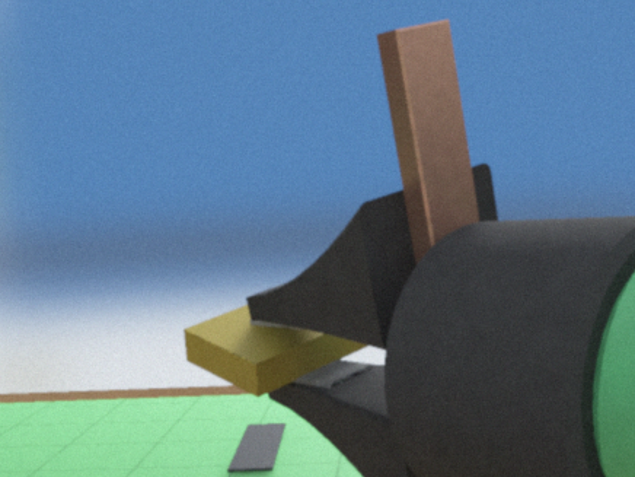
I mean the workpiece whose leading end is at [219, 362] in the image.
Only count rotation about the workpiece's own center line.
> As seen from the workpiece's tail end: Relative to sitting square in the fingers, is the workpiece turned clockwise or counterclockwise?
Counterclockwise
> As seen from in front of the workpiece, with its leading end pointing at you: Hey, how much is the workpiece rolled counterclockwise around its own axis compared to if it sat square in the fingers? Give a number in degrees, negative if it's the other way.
-14.9
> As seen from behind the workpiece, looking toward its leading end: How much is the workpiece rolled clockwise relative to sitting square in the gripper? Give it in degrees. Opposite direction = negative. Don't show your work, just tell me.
-14.9
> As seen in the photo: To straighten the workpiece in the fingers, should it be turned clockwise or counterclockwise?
Counterclockwise
